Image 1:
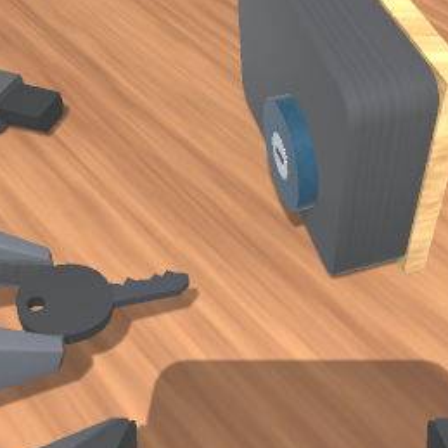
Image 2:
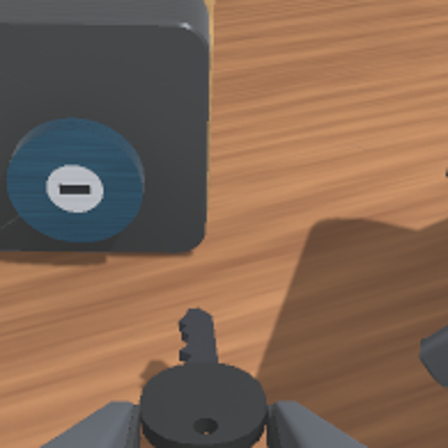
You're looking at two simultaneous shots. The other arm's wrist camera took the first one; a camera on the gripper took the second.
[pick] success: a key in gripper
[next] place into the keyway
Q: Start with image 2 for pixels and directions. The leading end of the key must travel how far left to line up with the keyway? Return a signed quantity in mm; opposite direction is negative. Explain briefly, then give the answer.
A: Tip at [194, 313], keyway at [74, 189]
Gap along the axis ≈ 32.9 mm
Pushed straight in, it lands at [195, 217]
Its miss has a component of 123.2 px right
Scale that way ≈ 4.33 px/mm
Offset = 123.2 / 4.33 = 28.5 mm
=> 28.5
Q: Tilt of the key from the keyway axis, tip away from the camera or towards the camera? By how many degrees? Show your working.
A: If it were straight, the key would be seen about 43° from end-on
It's seen about 33° from end-on
Its back end leans 43 - 33 = 10° towards the camera, so its tip points away from the camera
=> 10° away
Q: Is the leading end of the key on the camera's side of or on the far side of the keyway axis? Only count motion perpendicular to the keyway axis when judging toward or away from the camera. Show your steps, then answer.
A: Image 2: tip at [194, 313], keyway at [74, 189]
Image 1: tip at [188, 279], keyway at [280, 156]
Let g be the gap along the axis, d the offset away from image 2's camera, and s the offset to the right in image 2
s ≈ 28.4 mm
In image 2 it looks 18.7 mm out along the axis: 0.57 g + 0.81 d - 0.11 s = 18.7
In image 1 it looks 28.6 mm out along the axis: 0.97 g + 0.18 d - 0.15 s = 28.6
Solving: g = 33.2 mm, d = 3.6 mm
=> Far side
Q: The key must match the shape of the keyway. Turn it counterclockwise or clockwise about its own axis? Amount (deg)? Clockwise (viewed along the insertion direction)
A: 1° clockwise
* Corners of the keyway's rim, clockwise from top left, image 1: [275, 144], [284, 160], [284, 168], [276, 151]
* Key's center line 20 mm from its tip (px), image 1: [106, 295]
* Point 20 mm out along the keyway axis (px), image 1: [208, 171]
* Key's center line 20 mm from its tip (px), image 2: [199, 374]
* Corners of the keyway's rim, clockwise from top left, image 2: [58, 184], [90, 184], [90, 194], [59, 193]
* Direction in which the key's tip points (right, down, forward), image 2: [-0.06, -0.46, 0.89]
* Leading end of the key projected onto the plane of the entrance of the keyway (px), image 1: [313, 247]
